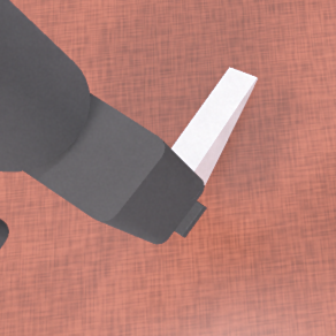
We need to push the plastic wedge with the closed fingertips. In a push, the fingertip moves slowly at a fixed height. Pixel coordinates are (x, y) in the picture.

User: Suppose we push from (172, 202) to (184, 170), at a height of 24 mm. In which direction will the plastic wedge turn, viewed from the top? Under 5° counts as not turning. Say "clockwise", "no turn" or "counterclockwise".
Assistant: no turn
